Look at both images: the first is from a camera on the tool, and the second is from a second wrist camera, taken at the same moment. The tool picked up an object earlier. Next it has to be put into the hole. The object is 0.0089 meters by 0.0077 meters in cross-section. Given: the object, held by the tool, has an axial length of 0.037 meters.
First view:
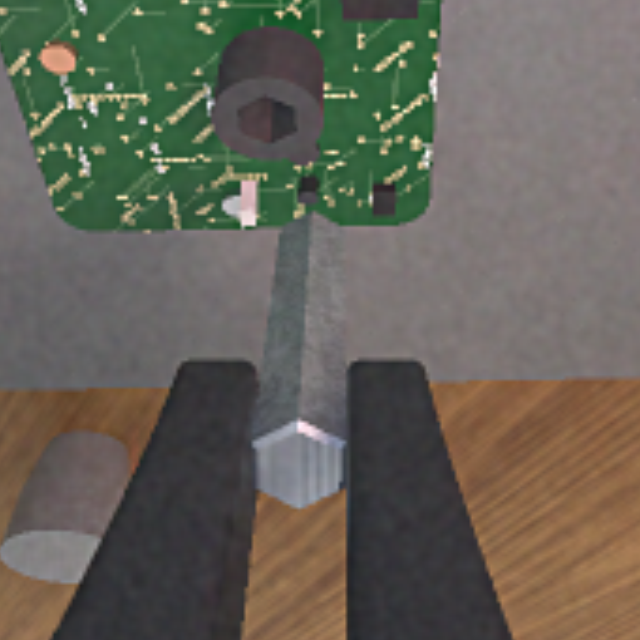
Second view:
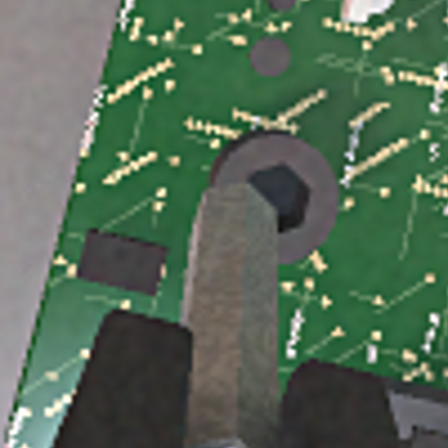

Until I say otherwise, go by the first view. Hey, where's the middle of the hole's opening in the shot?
[267, 120]
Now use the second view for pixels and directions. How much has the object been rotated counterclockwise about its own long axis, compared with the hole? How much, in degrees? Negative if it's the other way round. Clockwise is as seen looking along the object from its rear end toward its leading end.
-2
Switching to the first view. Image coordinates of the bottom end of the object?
[312, 241]
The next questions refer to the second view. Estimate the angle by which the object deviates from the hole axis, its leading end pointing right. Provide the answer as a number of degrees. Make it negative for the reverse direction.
5
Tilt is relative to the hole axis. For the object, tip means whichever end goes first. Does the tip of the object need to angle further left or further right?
Further left
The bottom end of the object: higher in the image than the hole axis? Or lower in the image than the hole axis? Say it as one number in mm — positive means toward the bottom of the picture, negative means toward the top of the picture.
-2
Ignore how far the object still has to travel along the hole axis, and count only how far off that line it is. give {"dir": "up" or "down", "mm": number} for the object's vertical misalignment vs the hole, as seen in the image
{"dir": "up", "mm": 2}
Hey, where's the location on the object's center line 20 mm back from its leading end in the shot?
[226, 338]
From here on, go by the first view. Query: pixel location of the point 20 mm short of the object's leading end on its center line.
[306, 342]
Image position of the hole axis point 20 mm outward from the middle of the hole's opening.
[257, 231]
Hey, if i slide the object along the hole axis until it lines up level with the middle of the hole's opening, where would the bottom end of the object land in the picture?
[315, 119]
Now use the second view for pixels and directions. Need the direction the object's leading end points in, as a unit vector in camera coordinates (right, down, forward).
[0.00, -0.27, 0.96]
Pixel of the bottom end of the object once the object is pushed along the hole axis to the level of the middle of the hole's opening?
[222, 187]
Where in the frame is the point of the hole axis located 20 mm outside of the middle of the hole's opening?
[296, 227]
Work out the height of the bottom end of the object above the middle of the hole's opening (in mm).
22 mm
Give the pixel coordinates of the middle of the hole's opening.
[275, 199]
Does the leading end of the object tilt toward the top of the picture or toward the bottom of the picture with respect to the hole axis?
Up
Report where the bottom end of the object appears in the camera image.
[234, 215]
